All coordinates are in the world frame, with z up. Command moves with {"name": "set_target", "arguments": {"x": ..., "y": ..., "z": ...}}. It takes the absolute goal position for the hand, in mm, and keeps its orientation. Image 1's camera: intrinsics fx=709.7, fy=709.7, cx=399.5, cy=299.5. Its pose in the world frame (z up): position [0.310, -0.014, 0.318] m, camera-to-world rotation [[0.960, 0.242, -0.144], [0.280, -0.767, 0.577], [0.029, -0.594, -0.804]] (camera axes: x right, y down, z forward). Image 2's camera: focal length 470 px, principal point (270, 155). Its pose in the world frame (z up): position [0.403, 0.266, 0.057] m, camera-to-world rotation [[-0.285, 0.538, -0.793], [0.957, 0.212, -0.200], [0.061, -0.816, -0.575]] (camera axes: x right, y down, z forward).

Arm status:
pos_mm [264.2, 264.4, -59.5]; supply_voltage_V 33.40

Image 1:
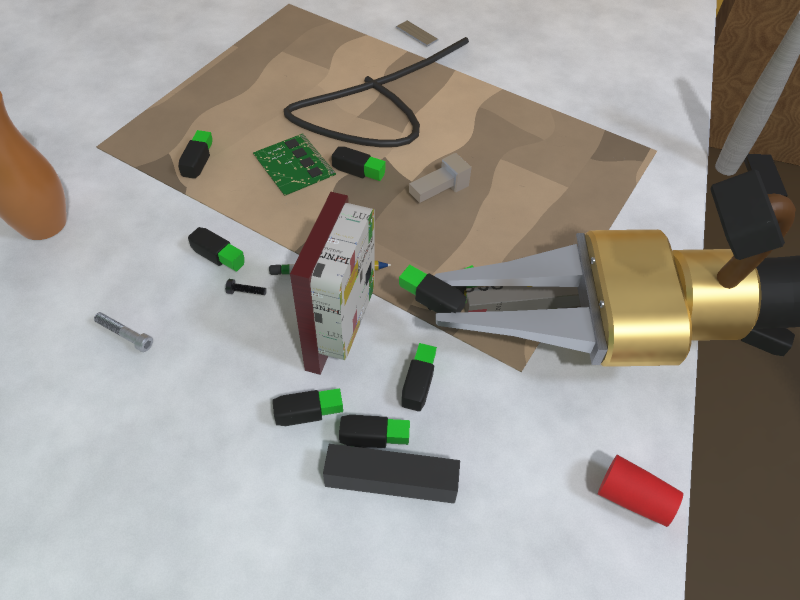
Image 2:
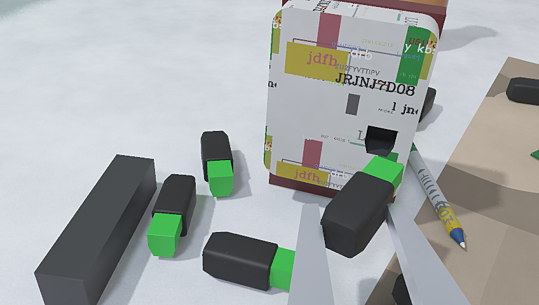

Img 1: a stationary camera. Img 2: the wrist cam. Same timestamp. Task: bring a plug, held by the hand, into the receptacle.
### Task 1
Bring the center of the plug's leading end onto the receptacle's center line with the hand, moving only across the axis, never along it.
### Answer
{"name": "set_target", "arguments": {"x": 264.2, "y": 258.8, "z": -59.5}}
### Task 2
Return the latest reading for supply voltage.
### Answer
33.40 V
